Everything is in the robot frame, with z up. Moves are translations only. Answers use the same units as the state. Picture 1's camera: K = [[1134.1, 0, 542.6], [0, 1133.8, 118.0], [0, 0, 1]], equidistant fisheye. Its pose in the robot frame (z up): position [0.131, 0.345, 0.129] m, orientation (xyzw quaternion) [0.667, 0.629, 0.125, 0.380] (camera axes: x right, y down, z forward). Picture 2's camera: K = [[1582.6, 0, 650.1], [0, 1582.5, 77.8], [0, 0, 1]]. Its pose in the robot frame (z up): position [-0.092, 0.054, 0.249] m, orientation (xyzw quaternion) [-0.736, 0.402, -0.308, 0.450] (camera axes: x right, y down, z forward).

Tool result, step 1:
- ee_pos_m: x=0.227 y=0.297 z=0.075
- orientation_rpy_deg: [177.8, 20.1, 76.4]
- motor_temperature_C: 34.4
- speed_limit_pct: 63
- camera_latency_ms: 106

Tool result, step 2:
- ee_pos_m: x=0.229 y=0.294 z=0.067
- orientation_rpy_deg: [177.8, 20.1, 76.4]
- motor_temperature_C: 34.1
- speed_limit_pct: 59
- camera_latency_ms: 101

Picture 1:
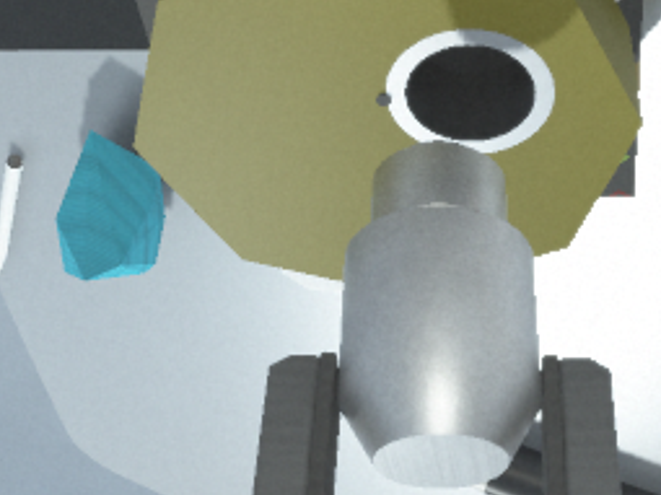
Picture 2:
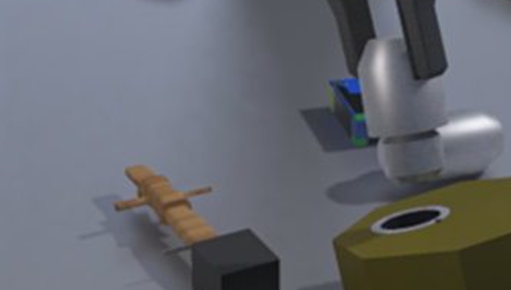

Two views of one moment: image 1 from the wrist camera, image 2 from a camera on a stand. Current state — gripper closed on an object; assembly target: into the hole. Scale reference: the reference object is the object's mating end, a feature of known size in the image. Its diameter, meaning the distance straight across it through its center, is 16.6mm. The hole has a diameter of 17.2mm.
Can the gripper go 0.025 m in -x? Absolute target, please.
x=0.204 y=0.294 z=0.067
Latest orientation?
[177.8, 20.1, 76.4]
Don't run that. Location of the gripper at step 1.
x=0.227 y=0.297 z=0.075
